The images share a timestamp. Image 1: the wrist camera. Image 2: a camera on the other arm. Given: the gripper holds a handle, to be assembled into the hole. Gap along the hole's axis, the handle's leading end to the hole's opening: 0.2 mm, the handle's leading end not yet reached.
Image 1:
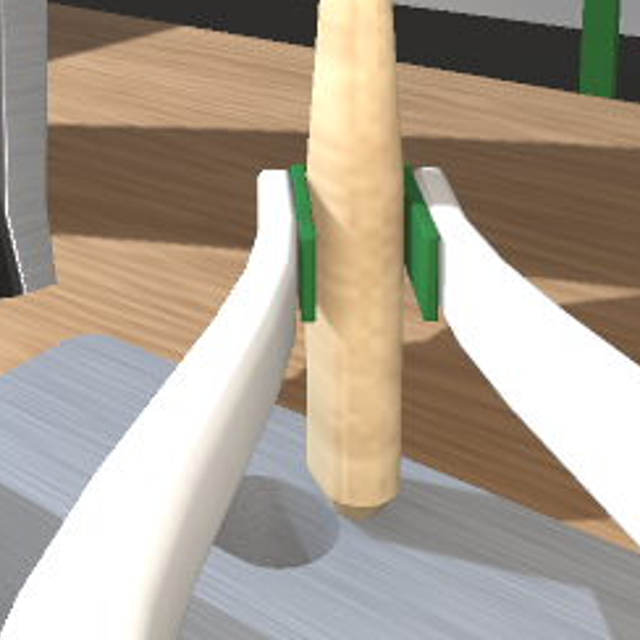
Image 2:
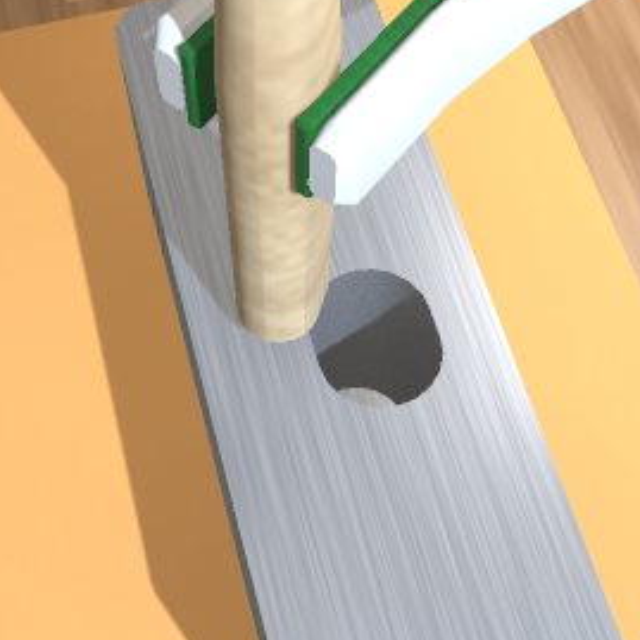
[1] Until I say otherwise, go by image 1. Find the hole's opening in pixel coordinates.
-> (265, 519)

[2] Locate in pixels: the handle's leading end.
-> (352, 498)

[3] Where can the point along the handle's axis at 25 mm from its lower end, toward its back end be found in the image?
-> (353, 327)

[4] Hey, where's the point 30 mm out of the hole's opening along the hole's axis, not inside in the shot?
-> (263, 307)

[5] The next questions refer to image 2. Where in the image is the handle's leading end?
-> (283, 307)

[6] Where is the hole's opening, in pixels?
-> (374, 336)

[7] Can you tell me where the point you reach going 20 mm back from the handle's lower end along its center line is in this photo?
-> (281, 216)

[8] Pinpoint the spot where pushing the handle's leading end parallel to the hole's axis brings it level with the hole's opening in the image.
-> (283, 308)

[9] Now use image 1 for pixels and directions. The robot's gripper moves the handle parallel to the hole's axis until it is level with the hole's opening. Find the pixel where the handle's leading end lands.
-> (352, 499)

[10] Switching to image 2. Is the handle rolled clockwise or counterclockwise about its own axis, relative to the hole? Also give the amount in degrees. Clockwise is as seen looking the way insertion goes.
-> 31° clockwise

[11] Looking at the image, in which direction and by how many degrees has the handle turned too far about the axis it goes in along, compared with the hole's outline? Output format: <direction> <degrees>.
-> clockwise 31

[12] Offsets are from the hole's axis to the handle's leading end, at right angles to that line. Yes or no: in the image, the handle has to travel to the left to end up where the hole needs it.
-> No

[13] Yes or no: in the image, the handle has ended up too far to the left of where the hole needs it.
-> Yes

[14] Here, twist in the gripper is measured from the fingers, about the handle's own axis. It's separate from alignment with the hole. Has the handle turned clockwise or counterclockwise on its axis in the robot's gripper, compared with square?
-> counterclockwise

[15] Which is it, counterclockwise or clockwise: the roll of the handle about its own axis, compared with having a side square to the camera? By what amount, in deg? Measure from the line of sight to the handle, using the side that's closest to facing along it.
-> 17° clockwise

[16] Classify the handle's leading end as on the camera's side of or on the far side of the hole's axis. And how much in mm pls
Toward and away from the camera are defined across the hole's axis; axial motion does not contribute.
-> 3.5 mm to the far side

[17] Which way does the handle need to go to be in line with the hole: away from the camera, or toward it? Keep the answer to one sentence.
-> It needs to go toward the camera.

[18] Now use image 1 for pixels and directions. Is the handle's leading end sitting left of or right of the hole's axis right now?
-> right

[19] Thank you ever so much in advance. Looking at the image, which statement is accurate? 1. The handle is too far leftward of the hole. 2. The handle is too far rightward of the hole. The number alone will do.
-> 2
